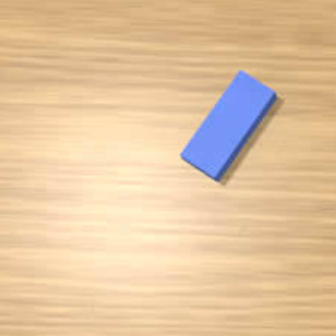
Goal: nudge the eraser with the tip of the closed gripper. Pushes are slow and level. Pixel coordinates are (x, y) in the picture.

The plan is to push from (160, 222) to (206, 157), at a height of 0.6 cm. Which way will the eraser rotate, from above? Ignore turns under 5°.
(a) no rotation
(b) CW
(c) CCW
a

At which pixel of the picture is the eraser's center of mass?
(229, 126)

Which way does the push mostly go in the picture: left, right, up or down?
up
